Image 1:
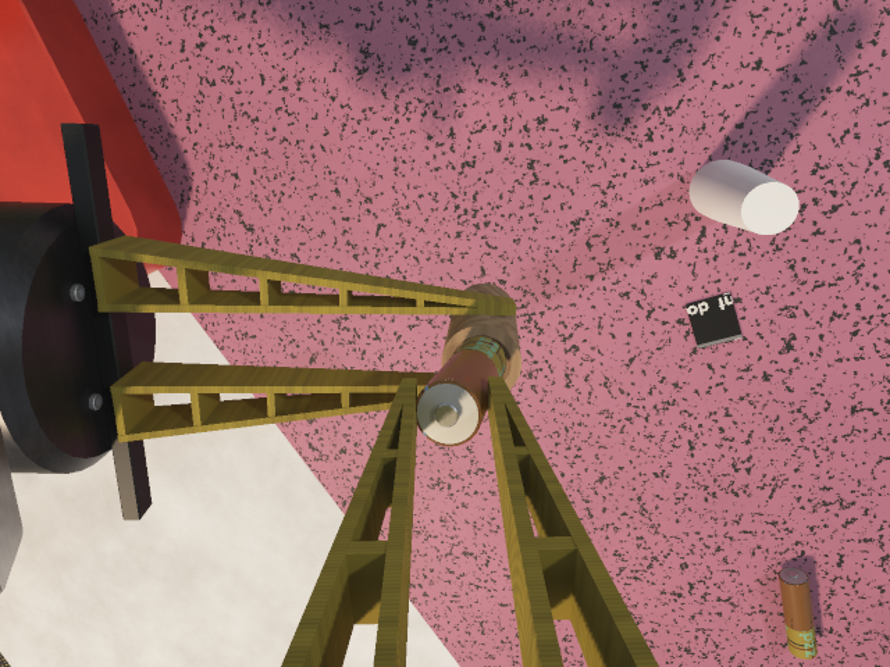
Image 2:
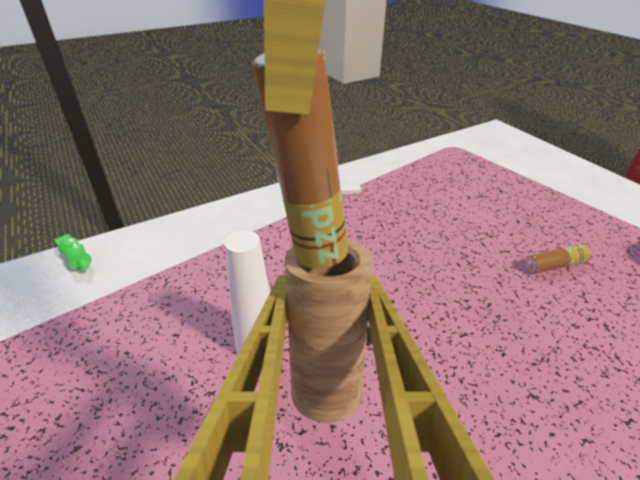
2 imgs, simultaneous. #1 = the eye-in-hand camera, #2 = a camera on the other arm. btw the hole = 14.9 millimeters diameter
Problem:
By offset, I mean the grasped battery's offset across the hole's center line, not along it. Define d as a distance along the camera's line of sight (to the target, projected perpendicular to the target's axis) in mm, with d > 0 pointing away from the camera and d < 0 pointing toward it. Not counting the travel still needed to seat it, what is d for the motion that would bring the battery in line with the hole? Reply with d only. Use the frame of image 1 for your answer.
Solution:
2
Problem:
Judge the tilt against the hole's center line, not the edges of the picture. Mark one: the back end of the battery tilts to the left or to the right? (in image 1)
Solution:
left
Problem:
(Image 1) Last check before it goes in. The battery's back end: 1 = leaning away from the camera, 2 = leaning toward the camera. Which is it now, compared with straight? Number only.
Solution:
2
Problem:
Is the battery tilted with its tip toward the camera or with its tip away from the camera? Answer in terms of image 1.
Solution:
It's tilted 8° with its tip away from the camera.
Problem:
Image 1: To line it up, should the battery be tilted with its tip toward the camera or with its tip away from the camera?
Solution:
Tilt it 8° with its tip toward the camera.
